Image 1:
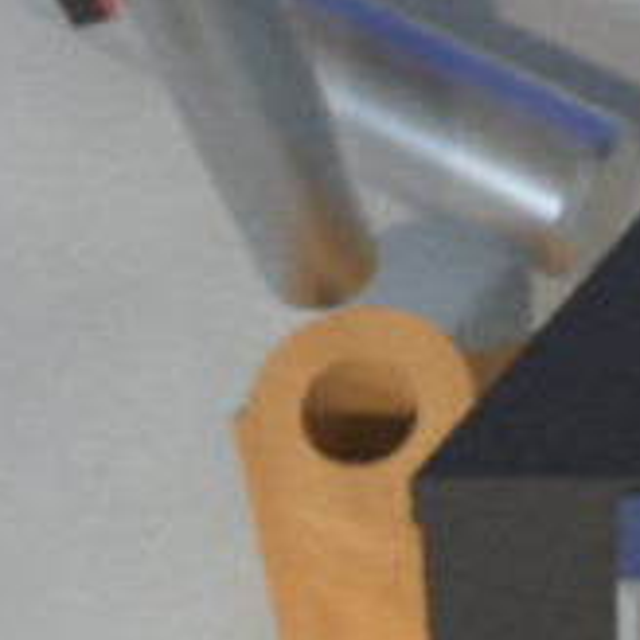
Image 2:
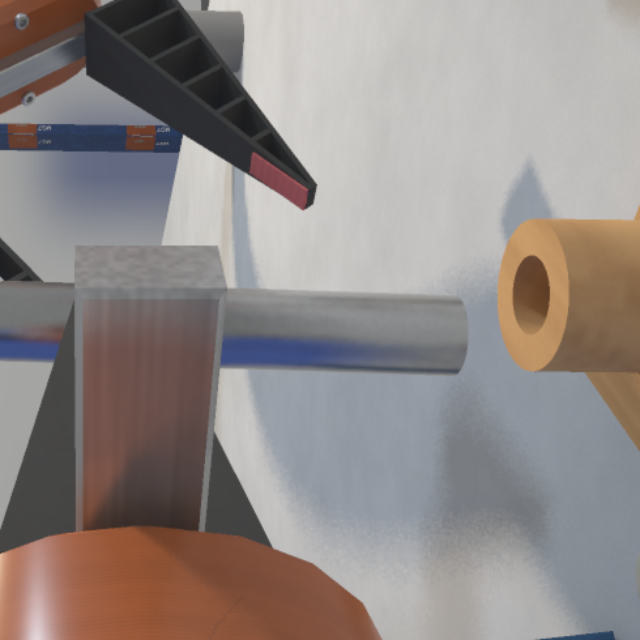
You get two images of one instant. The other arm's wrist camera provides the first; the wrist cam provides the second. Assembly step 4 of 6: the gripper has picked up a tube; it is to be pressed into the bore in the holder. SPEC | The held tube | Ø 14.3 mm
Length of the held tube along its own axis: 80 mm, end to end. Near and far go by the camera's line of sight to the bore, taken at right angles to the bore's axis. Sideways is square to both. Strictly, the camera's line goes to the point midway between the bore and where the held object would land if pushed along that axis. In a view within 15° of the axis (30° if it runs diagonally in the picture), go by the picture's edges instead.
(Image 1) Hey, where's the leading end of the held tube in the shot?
(317, 254)
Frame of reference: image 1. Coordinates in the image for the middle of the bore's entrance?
(359, 410)
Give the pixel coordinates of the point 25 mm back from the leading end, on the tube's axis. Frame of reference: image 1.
(270, 145)
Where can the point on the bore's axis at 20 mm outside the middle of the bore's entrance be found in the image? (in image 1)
(328, 339)
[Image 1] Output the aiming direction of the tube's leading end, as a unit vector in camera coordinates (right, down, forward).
[0.04, 0.28, 0.96]
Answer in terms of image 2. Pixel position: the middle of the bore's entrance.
(530, 295)
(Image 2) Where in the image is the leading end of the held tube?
(453, 335)
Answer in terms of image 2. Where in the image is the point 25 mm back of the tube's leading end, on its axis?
(311, 330)
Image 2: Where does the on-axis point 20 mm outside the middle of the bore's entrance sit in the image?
(423, 293)
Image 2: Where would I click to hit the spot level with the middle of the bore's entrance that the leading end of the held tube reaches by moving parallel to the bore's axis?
(554, 336)
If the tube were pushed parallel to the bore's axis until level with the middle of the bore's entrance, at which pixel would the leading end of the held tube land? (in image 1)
(346, 324)
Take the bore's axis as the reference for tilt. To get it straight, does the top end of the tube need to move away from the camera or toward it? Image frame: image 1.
Away
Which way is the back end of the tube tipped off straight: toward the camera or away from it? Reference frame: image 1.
The back end is tipped toward the camera.
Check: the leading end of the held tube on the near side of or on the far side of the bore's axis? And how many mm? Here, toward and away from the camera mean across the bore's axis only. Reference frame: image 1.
12 mm to the far side
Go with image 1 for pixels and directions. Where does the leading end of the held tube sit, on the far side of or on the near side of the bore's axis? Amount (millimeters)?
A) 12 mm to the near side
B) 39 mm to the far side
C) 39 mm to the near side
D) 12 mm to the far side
D
